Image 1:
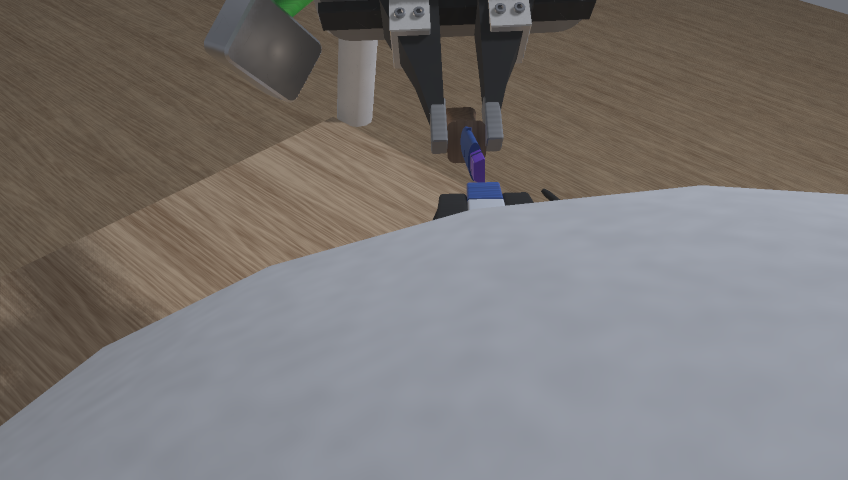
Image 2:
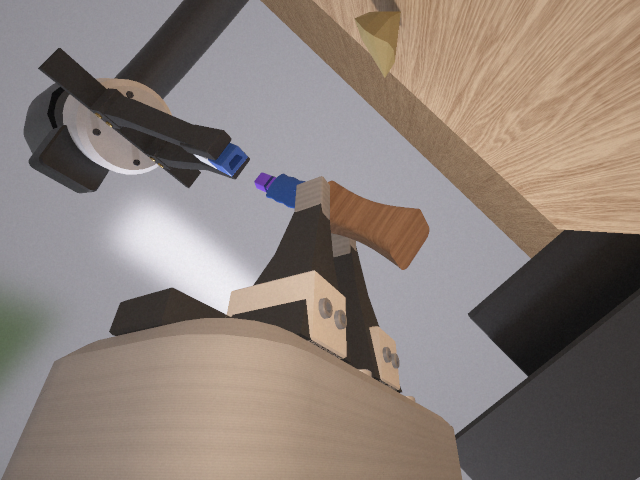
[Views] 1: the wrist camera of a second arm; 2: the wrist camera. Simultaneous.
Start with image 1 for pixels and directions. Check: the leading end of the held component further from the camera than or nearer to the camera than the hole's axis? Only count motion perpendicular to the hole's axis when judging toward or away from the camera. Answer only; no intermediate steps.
Nearer

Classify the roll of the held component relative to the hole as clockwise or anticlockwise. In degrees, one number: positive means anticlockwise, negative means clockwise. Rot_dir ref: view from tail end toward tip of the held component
-0.2

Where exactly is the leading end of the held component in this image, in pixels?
(479, 171)

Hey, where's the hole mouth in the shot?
(482, 206)

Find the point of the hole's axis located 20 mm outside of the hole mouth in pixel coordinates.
(480, 186)

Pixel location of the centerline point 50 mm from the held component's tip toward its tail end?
(466, 141)

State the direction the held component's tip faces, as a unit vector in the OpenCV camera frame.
[0.02, 0.36, -0.93]

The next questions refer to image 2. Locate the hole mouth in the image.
(234, 161)

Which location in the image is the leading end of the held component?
(259, 179)

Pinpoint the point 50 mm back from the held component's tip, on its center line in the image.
(329, 207)

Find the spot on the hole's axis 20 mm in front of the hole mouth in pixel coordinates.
(256, 171)

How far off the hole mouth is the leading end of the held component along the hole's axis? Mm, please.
26.5 mm

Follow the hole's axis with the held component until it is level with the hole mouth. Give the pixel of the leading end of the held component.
(231, 165)

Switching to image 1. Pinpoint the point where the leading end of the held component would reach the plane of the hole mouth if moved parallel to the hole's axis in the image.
(483, 196)

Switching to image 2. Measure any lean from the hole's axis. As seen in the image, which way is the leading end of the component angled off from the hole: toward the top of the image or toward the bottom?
bottom

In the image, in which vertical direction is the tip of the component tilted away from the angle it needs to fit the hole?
Down
